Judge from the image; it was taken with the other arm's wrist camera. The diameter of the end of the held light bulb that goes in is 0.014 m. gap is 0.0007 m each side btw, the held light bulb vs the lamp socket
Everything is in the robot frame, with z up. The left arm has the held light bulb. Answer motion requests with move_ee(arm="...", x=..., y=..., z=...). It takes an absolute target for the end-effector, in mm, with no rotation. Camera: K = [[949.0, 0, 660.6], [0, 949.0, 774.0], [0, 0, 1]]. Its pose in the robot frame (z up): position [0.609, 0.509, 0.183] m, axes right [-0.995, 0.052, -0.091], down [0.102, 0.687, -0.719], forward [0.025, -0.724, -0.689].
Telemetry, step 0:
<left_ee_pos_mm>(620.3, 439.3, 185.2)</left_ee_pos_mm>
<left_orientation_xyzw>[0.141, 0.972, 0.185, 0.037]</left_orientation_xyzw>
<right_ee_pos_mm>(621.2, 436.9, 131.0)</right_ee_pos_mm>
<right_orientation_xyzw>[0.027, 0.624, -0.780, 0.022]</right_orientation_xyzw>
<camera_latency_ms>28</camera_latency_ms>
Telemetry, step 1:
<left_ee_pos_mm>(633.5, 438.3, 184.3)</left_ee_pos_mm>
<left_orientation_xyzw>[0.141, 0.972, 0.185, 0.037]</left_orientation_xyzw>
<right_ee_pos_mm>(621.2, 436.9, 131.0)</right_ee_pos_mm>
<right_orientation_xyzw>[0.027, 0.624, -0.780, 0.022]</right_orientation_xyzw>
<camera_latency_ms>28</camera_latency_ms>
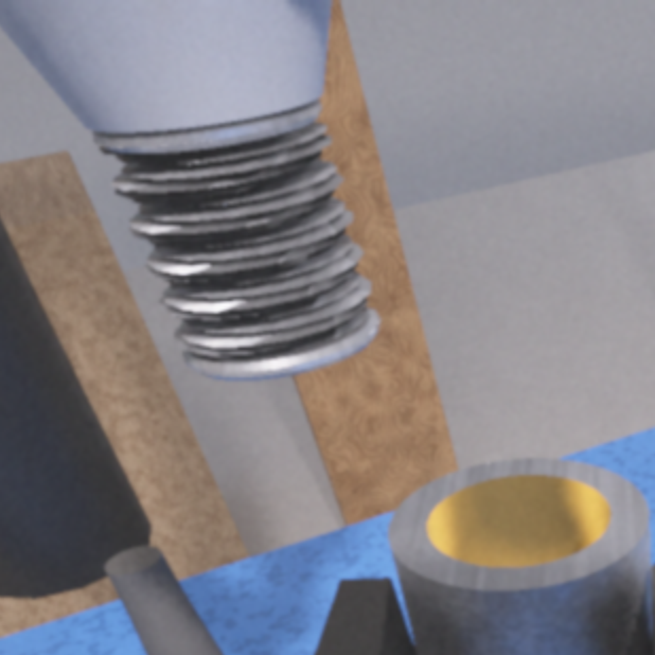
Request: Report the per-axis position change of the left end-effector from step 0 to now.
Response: (13.2, -1.0, -0.9)
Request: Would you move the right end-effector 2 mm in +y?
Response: move_ee(arm="right", x=621.2, y=438.9, z=131.0)
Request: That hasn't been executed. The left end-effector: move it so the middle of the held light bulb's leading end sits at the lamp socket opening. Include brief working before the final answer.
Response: Now at (633.5, 438.3, 184.3)
Move by (-13.5, -2.3, -16.3)
x: 633.5 - 13.5 = 620.0
y: 438.3 - 2.3 = 436.0
z: 184.3 - 16.3 = 168.0
Answer: move_ee(arm="left", x=620.0, y=436.0, z=168.0)
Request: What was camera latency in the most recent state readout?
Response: 28 ms
